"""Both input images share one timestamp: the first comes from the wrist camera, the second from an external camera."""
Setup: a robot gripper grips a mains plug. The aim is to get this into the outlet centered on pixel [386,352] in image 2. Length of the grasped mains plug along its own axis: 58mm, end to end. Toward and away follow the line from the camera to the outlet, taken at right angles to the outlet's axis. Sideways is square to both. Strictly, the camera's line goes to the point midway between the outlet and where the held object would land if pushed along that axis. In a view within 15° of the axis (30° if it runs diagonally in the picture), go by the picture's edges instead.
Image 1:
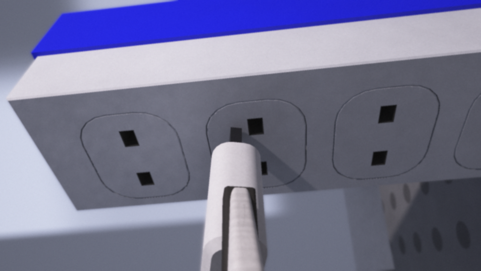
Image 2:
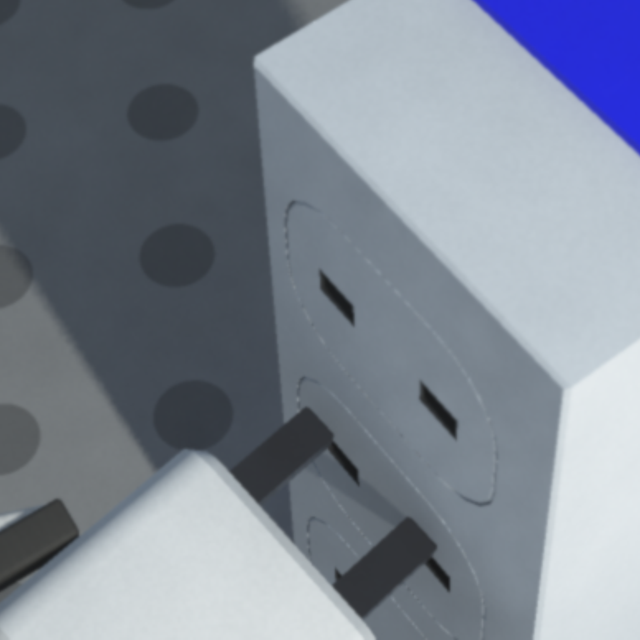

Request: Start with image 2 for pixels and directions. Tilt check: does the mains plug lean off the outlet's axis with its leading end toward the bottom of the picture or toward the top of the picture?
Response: Up

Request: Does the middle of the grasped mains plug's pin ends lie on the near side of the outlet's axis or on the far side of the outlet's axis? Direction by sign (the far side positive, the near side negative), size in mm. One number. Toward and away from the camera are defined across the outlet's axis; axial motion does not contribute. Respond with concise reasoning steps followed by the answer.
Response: Image 2: leading end at (370, 478), outlet at (386, 352)
Image 1: leading end at (232, 157), outlet at (137, 159)
Let g be the gap along the axis, d the offset away from image 2's camera, and s the offset downward in image 2
s ≈ 13.1 mm
In image 2 it looks 12.2 mm out along the axis: 0.95 g + 0.31 d - 0.01 s = 12.2
In image 1 it looks 33.5 mm across the axis (right is positive): 1.0 d - 0.04 s = 33.5
Solving: g = 1.9 mm, d = 34.0 mm
So: +34.0

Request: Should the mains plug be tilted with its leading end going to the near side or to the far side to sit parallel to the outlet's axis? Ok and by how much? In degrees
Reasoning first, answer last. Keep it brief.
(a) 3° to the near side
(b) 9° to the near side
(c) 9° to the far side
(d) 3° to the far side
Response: Leading end at (370, 478)
30 mm back along its center line: (220, 612)
If it were straight, that would be at (205, 594)
The difference has a component of 1.8 px to the near side
At about 1.33 px/mm, that's 1.8 / 1.33 = 1.4 mm
Its rear end leans asin(1.4 / 30) = 3° that way, so its leading end points to the far side
So: a

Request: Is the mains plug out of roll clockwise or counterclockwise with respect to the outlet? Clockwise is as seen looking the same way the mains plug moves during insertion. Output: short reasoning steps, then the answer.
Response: Across its leading end, its midline runs from (306, 408) to (437, 550)
Matched to the outlet, that would run from (305, 417) to (439, 542)
So it's rolled about 13° clockwise
So: Clockwise
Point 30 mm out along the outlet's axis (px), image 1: (120, 224)
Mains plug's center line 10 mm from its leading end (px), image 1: (231, 174)
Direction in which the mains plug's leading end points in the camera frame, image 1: [0.00, -0.57, 0.82]
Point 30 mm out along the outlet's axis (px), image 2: (203, 476)
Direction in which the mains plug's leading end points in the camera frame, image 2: [0.73, -0.54, 0.42]
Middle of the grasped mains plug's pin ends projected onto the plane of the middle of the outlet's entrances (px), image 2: (380, 472)
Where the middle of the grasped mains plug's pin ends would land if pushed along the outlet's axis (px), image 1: (232, 154)

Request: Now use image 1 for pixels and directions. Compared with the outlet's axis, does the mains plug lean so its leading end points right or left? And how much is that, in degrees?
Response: Right, 2°
